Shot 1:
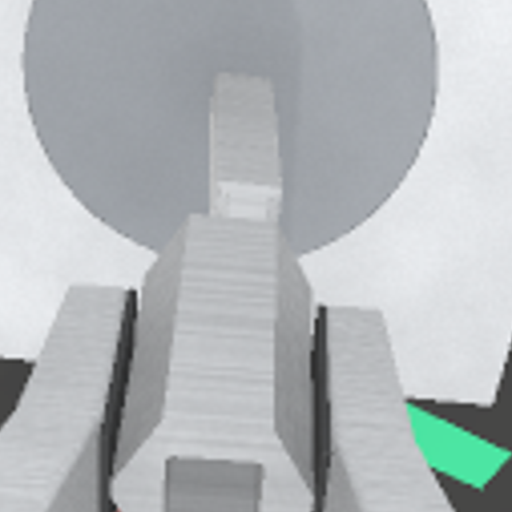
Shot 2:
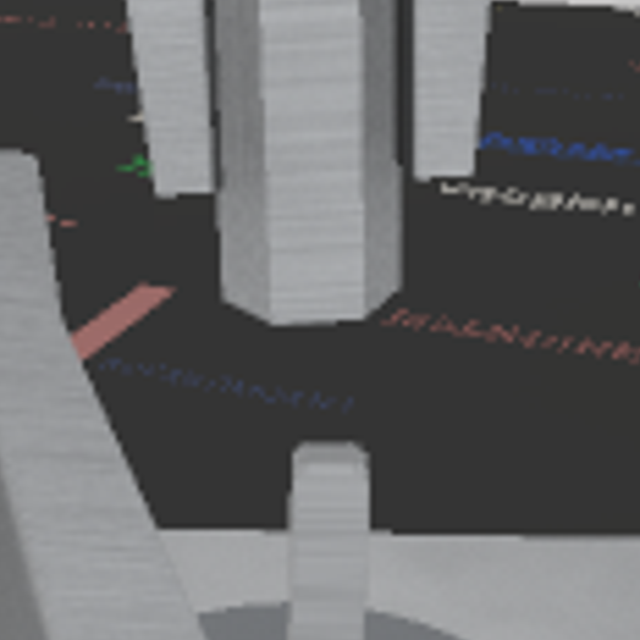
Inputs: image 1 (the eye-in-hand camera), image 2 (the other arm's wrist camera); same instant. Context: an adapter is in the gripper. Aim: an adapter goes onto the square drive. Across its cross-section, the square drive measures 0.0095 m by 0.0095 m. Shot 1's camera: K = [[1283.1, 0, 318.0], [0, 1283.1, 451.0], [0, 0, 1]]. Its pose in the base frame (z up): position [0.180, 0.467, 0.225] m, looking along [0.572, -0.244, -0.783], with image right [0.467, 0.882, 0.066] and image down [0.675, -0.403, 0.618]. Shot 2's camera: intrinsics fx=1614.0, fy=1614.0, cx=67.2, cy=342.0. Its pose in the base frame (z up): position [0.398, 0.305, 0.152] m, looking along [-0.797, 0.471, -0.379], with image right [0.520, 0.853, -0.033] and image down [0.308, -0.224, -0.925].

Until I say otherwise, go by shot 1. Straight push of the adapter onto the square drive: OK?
No. Swing the adapter's back end 3° to the right, pivoting on its leading end. Turn it 3° clockwise, as seen from its back end. Move the adapter 2.6 mm to the right and 2.3 mm further from the camera. Then slide it straight on.
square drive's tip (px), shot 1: [245, 220]
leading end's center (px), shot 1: [228, 281]
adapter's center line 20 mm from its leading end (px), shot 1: [222, 369]
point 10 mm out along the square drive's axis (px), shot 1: [247, 255]
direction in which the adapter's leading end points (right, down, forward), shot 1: [-0.02, -0.61, 0.79]
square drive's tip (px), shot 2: [330, 454]
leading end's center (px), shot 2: [310, 295]
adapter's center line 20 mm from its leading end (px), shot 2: [306, 137]
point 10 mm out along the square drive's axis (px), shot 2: [333, 381]
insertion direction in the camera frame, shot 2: [0.03, 0.92, 0.38]
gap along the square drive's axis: 20.7 mm
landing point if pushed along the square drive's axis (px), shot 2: [307, 447]
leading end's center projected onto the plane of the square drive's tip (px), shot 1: [227, 206]
